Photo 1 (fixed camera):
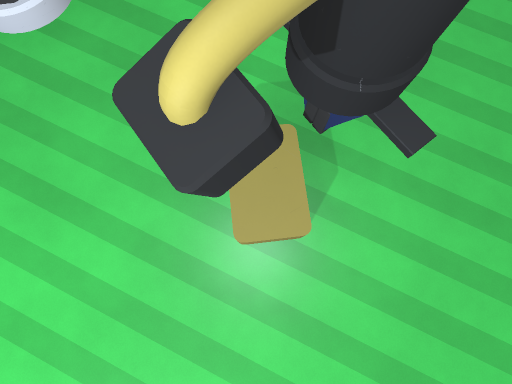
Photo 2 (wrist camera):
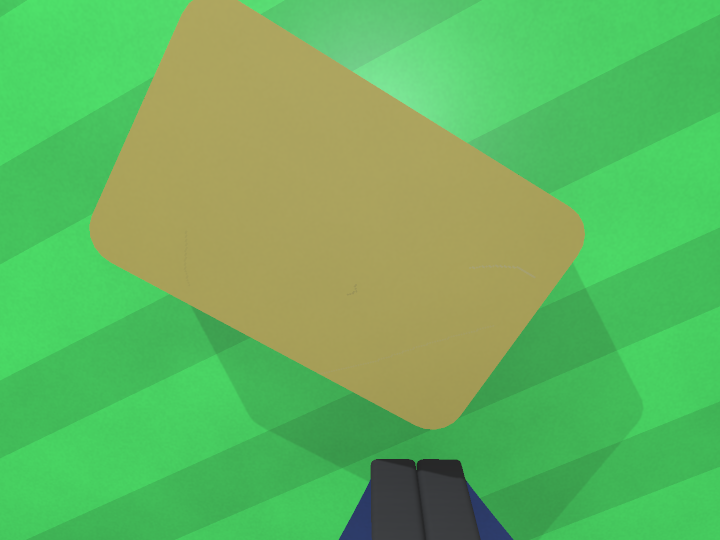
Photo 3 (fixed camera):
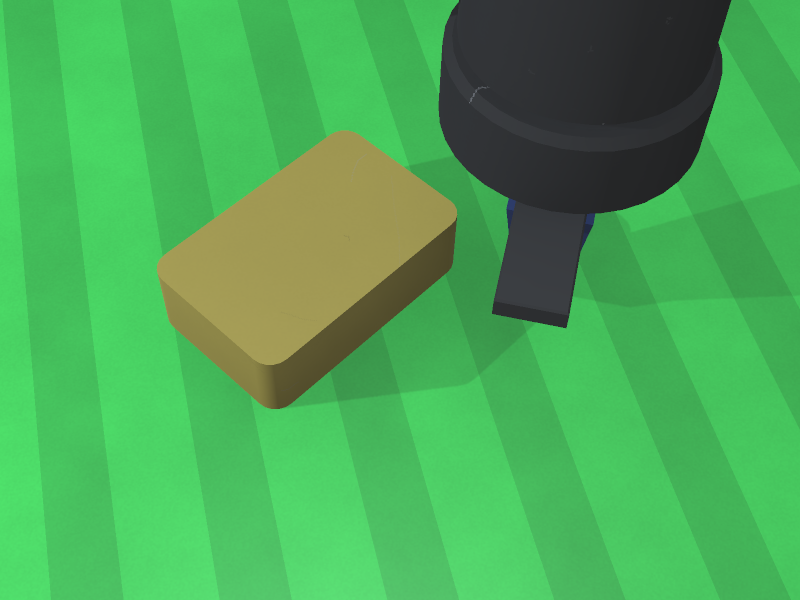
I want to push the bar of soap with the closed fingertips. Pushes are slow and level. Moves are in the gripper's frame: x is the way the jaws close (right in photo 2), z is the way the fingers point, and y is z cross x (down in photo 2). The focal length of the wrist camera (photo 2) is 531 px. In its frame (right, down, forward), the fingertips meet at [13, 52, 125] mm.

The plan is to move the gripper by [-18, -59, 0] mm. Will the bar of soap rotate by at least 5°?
Yes
